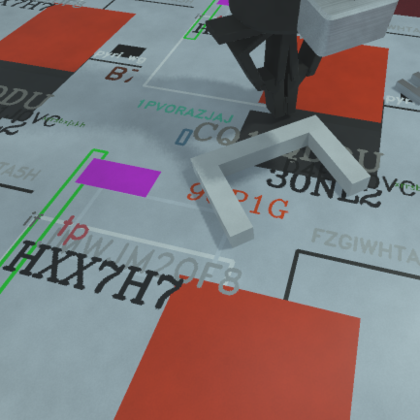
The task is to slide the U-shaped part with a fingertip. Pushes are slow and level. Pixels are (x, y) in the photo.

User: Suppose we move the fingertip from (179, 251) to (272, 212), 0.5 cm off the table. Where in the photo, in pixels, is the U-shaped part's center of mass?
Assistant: (272, 164)

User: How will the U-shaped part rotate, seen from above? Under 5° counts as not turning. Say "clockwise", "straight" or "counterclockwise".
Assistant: counterclockwise
